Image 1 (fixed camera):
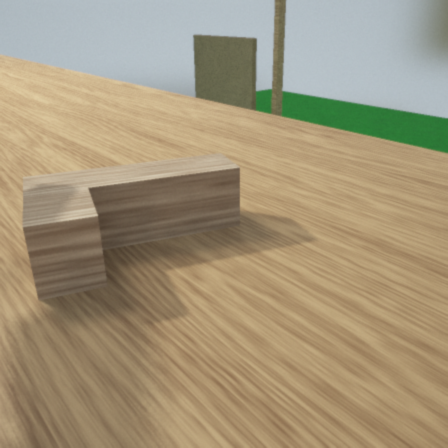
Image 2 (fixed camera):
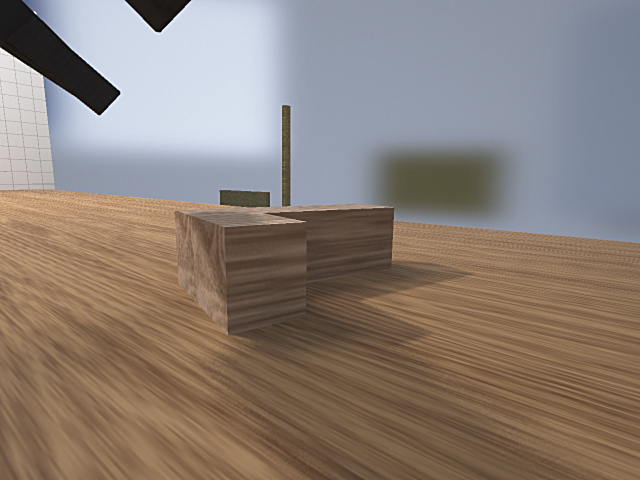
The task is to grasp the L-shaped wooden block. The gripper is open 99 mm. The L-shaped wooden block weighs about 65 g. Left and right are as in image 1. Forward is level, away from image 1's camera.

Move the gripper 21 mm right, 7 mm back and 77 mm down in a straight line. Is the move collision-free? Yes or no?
No
